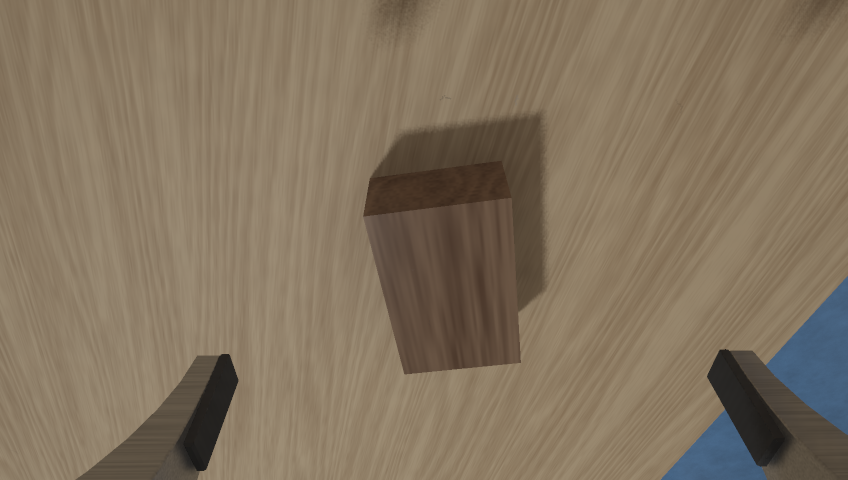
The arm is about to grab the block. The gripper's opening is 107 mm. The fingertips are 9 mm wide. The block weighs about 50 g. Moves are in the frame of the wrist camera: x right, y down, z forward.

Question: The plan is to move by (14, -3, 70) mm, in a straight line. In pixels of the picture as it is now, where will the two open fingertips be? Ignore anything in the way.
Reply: (346, 310) and (642, 307)

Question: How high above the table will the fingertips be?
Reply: 21 mm

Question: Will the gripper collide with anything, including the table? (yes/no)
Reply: no

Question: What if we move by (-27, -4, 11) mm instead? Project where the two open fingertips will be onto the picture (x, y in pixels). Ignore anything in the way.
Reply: (142, 338) and (578, 334)

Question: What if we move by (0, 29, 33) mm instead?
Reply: (277, 438) and (646, 435)

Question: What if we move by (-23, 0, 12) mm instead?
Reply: (161, 354) and (591, 350)

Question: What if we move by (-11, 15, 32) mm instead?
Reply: (239, 389) and (611, 386)

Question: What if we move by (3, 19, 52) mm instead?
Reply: (303, 384) and (630, 381)

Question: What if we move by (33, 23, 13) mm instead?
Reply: (386, 445) and (816, 442)
